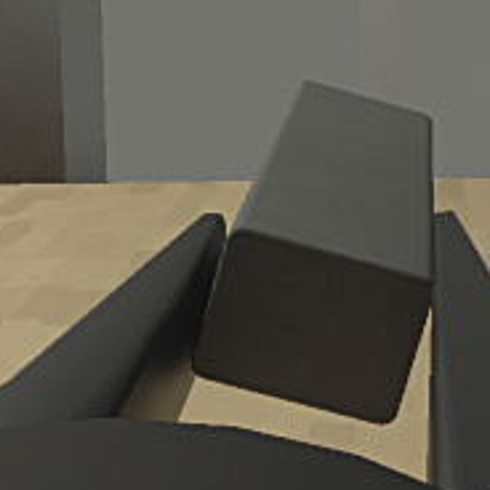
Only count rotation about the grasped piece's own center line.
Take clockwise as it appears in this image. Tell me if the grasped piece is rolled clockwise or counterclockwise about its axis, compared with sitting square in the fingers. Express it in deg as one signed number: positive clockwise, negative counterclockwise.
17
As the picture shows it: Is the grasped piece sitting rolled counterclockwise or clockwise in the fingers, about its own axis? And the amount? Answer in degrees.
17 degrees clockwise
